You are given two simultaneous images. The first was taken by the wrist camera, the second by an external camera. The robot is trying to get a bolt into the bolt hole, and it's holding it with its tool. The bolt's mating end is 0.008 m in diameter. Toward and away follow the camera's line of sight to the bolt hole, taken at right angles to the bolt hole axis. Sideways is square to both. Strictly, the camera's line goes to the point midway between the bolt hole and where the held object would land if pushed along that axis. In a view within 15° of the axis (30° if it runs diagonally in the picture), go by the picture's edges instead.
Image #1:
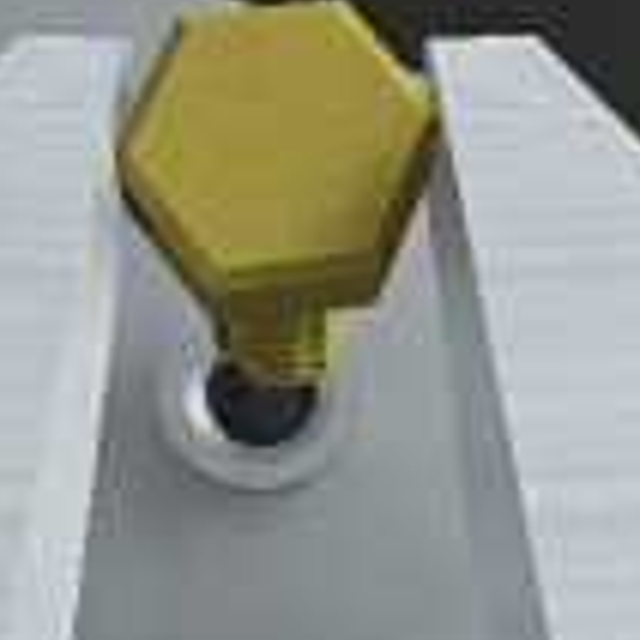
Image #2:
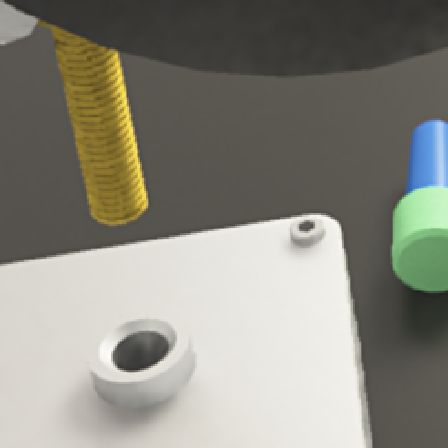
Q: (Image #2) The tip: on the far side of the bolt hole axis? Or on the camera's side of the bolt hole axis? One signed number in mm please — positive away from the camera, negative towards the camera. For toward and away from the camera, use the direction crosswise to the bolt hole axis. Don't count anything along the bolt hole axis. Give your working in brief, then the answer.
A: Tip at (119, 208), bolt hole at (138, 344)
Gap along the axis ≈ 25.9 mm
Pushed straight in, it lands at (153, 338)
Its miss has a component of 1.3 px away from the camera
Scale that way ≈ 4.4 px/mm
Offset = 1.3 / 4.4 = 0.3 mm
Answer: 0.3

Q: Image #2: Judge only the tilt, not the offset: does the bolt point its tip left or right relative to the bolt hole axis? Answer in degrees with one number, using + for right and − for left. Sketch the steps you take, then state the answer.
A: Tip at (119, 208)
20 mm back along its center line: (95, 94)
If it were straight, that would be at (90, 97)
The difference has a component of 5.9 px right
At about 7.57 px/mm, that's 5.9 / 7.57 = 0.8 mm
Its back end leans asin(0.8 / 20) = 2° that way, so its tip points left
Answer: -2

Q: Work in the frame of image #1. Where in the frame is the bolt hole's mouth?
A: (260, 391)

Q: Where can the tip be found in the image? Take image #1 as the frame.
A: (277, 331)

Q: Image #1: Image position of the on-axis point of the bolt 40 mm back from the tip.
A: (277, 152)

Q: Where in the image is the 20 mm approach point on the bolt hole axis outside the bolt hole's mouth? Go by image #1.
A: (245, 344)

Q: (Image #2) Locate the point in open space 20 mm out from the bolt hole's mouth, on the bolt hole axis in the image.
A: (111, 245)

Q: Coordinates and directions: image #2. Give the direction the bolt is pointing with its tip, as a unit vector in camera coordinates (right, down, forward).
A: [0.02, 0.85, 0.52]

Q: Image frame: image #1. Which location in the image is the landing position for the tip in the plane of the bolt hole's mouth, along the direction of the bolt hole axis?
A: (291, 394)

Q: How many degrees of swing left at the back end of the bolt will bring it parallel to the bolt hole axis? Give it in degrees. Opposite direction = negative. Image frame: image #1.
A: 2

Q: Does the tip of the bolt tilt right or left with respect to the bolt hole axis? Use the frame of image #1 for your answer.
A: left
